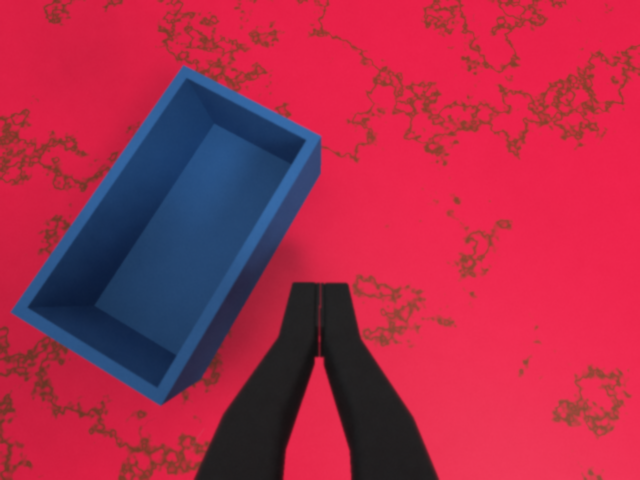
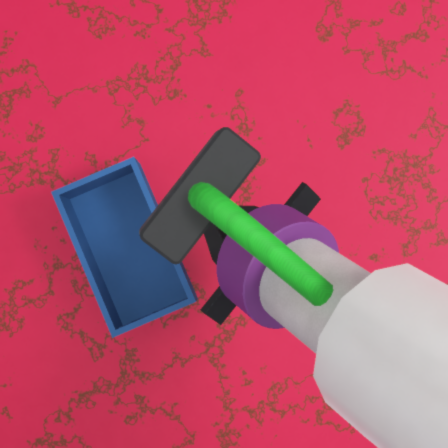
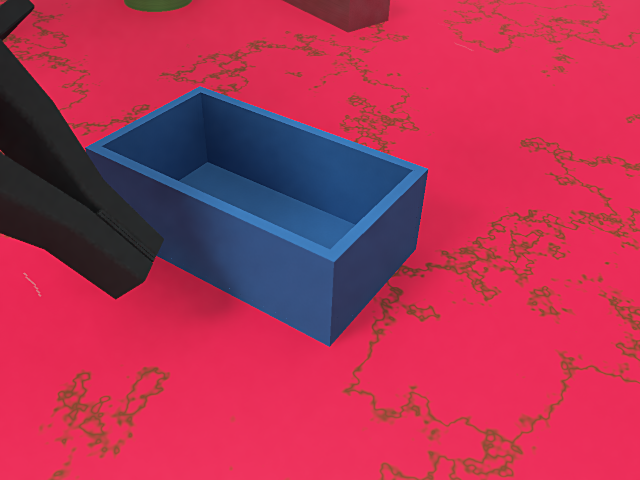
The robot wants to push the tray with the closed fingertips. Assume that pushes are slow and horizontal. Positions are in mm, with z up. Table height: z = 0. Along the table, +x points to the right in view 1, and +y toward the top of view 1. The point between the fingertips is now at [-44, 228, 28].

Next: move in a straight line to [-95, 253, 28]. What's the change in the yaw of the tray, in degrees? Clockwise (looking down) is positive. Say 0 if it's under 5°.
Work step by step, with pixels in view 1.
The push goes from [320, 297] to [185, 228].
In view 1, it goes mostly left.
The center of mass is at [196, 232]. Projected to the push's height, it's at [183, 225].
The push's line passes through the center of mass.
Pushing left, through the center of mass, slides it with almost no turn.
Answer: 0

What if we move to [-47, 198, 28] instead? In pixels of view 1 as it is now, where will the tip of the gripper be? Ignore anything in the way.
[312, 384]

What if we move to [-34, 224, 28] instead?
[349, 308]

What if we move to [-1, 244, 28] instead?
[438, 251]

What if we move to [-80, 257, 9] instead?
[238, 227]

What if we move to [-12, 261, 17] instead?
[399, 214]
